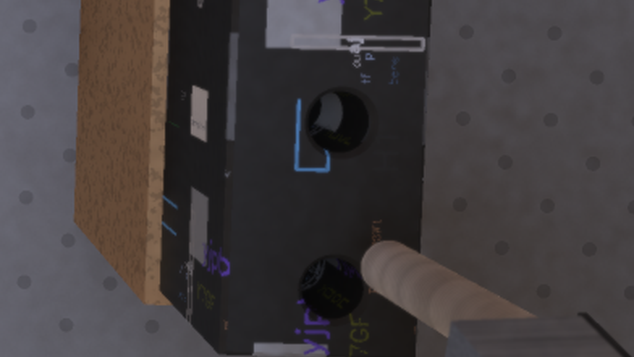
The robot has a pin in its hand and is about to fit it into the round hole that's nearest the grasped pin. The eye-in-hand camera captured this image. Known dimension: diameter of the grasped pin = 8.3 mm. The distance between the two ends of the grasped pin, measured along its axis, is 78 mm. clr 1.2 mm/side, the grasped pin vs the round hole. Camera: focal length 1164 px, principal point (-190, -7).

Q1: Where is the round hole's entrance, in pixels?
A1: (334, 290)
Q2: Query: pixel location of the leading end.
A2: (388, 267)
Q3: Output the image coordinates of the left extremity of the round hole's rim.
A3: (303, 290)
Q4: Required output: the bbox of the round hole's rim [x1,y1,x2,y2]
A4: [303, 259, 365, 320]
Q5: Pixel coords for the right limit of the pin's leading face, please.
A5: (415, 267)
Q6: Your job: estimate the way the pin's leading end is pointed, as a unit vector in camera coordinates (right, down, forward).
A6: [0.02, -0.05, 1.00]
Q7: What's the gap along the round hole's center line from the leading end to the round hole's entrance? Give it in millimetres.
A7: 19.5 mm
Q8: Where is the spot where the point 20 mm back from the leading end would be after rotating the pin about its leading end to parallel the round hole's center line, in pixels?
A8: (457, 308)
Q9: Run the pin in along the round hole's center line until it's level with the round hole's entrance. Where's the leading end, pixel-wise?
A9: (333, 234)
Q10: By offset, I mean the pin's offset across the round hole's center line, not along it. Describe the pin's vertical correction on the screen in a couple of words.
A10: Move it down
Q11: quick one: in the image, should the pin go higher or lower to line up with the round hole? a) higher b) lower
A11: b
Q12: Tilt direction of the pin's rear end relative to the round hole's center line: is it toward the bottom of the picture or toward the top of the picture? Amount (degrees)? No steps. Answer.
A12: 0°
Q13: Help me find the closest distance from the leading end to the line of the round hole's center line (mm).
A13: 9.6 mm
